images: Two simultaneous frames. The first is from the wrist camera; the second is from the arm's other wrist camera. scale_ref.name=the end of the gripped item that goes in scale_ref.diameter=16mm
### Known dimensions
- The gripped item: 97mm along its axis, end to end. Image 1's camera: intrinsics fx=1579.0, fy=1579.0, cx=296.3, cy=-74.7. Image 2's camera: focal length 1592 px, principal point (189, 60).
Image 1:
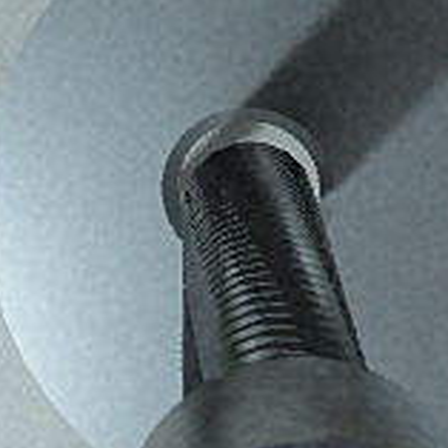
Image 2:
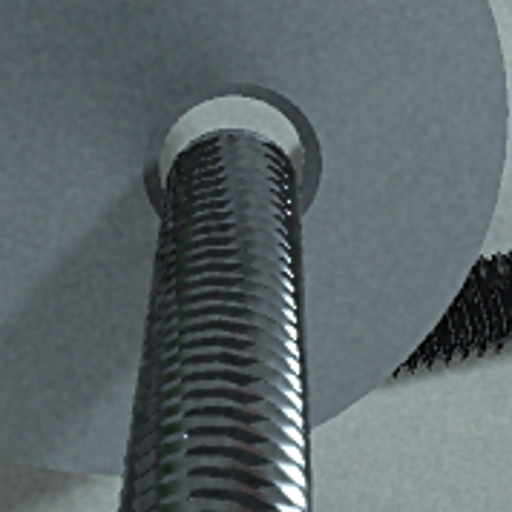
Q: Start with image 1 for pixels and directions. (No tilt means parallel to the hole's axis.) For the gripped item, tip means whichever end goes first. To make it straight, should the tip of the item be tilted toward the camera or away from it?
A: The tip should be tilted 7° toward the camera.

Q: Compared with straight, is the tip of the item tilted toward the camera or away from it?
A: The tip is tilted 7° away from the camera.

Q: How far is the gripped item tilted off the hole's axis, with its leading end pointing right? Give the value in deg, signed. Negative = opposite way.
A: -5

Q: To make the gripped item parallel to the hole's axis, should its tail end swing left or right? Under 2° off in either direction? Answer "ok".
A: Left

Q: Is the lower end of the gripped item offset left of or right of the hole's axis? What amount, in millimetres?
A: 0.4 mm right
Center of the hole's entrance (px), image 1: (248, 191)
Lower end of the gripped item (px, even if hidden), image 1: (249, 203)
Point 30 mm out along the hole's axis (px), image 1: (226, 294)
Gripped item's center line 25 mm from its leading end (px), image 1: (258, 269)
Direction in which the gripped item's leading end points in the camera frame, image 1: [-0.07, -0.10, 0.99]
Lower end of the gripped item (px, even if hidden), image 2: (232, 186)
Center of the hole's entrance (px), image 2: (232, 168)
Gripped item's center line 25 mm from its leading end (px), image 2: (227, 293)
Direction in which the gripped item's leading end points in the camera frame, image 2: [0.05, -0.36, 0.93]
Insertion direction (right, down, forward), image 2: [-0.07, -0.27, 0.96]
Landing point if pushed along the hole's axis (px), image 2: (228, 171)
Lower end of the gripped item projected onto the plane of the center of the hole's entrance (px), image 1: (252, 188)

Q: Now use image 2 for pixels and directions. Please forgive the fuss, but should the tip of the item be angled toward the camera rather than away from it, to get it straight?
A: No

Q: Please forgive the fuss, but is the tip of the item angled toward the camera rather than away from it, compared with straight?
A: Yes

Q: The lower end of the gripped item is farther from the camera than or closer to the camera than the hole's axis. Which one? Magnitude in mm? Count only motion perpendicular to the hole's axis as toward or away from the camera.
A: 0.3 mm farther
